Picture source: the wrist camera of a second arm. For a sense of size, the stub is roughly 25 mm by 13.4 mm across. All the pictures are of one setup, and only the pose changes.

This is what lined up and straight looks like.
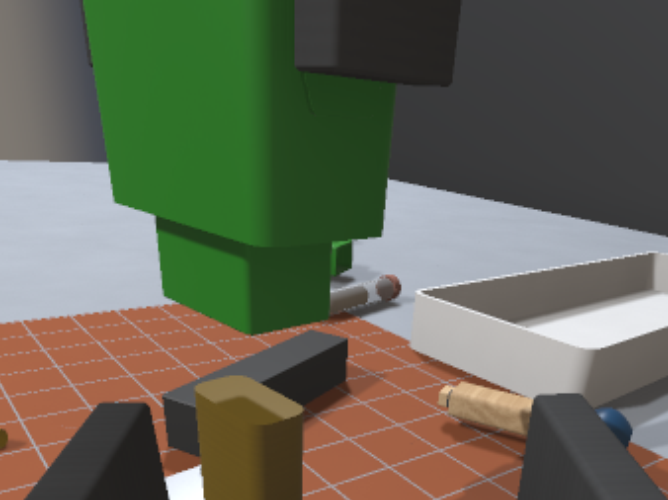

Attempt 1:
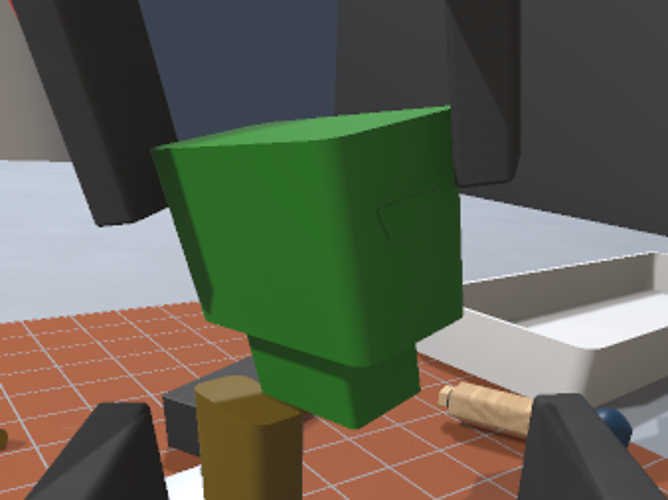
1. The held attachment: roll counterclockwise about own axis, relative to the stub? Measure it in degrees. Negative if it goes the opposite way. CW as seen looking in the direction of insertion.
0
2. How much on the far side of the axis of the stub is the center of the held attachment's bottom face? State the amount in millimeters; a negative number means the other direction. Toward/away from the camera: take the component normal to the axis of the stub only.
-3.4
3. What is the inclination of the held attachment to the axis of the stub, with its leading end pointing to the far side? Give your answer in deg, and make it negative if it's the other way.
+2
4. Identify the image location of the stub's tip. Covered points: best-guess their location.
[247, 398]
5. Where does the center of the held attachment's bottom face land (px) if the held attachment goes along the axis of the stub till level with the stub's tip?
[337, 406]

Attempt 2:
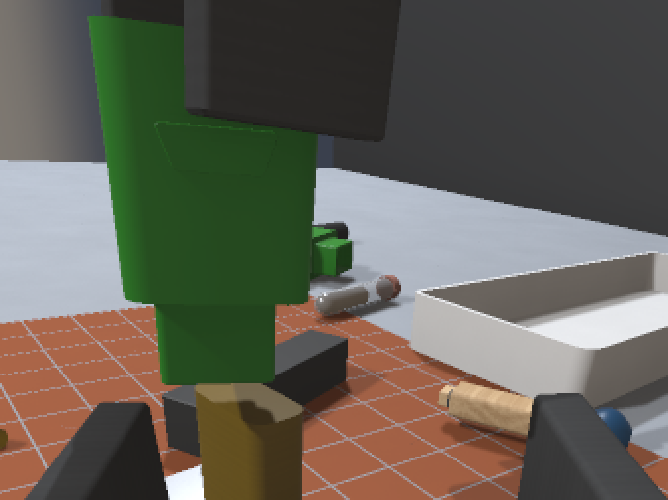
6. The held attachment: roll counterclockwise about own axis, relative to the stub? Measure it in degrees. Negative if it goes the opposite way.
-28
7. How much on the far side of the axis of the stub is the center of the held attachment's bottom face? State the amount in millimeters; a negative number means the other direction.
-6.5
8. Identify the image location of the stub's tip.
[247, 398]
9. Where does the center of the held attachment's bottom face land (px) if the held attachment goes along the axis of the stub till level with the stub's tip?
[216, 412]

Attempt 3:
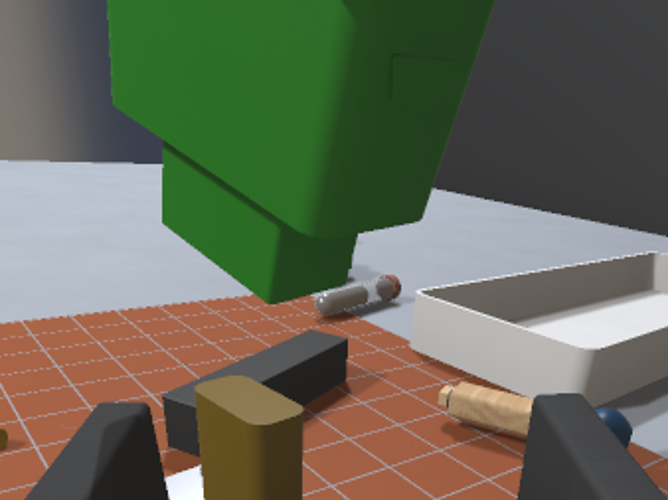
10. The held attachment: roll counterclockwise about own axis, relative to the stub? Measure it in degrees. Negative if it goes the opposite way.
+5
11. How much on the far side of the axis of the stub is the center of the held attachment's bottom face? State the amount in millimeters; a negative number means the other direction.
-4.2
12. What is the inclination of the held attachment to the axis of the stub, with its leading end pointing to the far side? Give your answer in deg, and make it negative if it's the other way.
+15
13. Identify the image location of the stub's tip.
[247, 398]
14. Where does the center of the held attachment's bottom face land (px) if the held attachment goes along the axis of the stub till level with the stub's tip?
[258, 406]

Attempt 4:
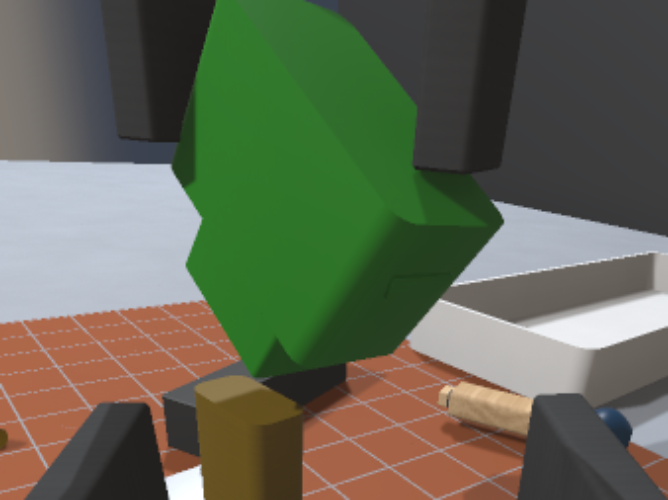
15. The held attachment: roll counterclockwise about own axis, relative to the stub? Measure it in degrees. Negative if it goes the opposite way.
0
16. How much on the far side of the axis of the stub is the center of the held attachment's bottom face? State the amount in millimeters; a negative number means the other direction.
+8.2
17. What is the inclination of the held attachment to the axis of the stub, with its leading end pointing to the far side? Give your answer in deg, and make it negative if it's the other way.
+27
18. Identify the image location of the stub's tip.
[247, 398]
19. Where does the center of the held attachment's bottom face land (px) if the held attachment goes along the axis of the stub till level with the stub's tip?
[257, 382]

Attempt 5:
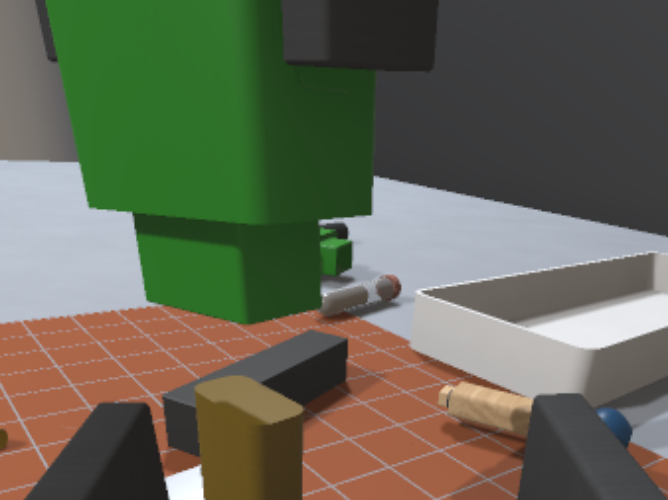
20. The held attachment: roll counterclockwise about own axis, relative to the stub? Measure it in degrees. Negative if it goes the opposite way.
+6
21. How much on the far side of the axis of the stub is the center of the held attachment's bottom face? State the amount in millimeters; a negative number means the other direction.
-2.1
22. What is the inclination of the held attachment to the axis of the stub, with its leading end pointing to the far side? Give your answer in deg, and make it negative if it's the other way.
-4
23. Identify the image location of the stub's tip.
[247, 398]
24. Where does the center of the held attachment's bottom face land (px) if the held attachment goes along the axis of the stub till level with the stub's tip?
[237, 402]

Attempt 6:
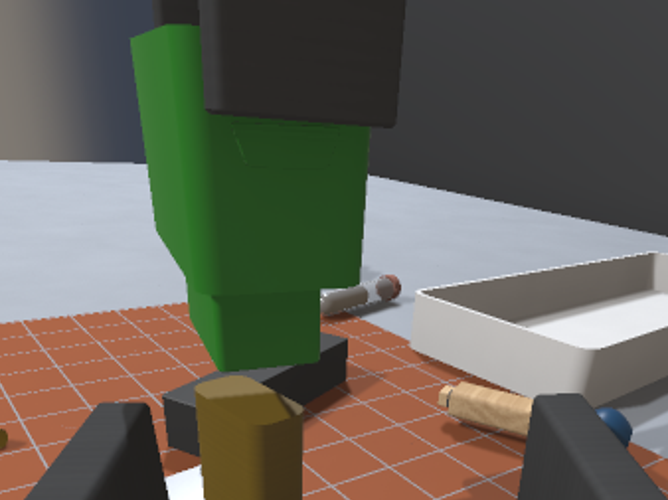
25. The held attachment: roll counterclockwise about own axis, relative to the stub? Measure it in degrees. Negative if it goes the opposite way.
-21
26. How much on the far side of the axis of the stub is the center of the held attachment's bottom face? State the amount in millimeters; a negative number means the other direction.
-1.7
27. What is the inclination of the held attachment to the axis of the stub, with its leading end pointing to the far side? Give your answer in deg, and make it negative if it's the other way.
+2
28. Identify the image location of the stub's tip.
[247, 398]
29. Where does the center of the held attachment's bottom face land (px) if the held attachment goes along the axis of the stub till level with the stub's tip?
[252, 401]

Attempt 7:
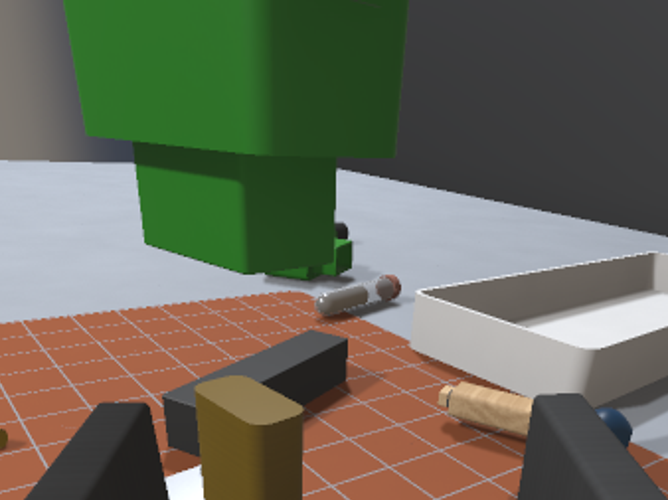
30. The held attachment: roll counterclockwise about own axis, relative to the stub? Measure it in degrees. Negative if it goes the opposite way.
+2
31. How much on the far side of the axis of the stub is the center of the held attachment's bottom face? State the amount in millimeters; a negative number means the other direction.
-8.4
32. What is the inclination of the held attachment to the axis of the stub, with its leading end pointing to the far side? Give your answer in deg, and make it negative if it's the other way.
-1
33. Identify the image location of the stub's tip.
[247, 398]
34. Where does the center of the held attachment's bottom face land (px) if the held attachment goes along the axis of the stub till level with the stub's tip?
[243, 415]
